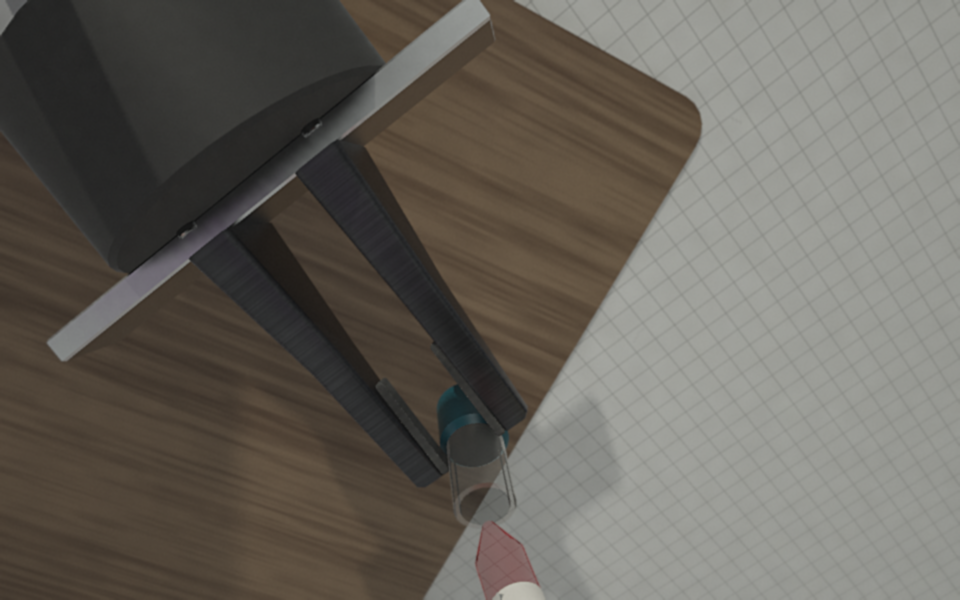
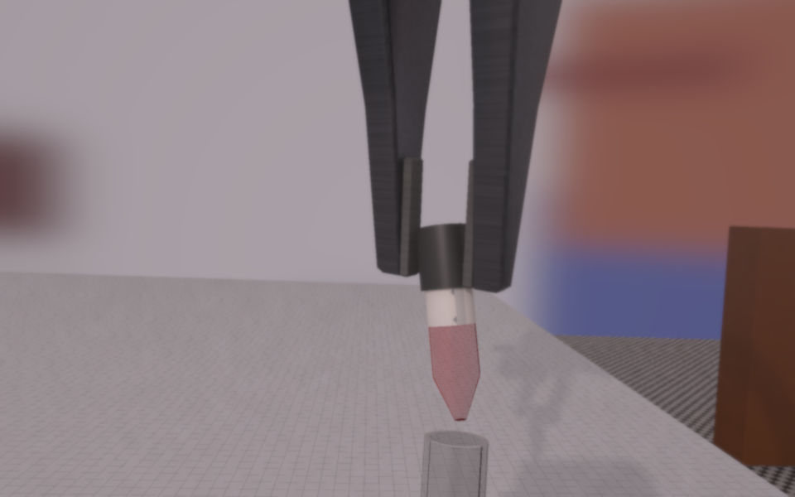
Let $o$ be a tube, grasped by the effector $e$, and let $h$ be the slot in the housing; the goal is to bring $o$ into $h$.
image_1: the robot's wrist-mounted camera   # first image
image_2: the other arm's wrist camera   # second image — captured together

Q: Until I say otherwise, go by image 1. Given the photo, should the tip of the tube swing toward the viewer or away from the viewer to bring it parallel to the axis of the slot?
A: Toward

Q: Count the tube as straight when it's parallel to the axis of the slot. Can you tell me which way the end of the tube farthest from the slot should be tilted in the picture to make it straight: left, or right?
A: Left

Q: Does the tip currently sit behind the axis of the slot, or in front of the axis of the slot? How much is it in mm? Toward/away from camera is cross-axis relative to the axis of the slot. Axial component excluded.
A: 1.8 mm behind
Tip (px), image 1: [488, 525]
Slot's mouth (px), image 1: [485, 506]
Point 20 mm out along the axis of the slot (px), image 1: [498, 588]
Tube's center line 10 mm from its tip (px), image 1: [501, 562]
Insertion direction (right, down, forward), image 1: [-0.11, -0.49, 0.86]
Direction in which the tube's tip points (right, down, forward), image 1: [-0.25, -0.42, 0.87]
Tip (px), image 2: [460, 419]
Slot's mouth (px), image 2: [456, 438]
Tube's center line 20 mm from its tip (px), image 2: [451, 323]
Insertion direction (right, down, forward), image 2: [-0.07, 1.00, -0.07]
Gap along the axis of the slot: 3.5 mm
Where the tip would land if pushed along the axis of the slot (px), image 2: [459, 436]
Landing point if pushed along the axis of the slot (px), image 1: [486, 512]
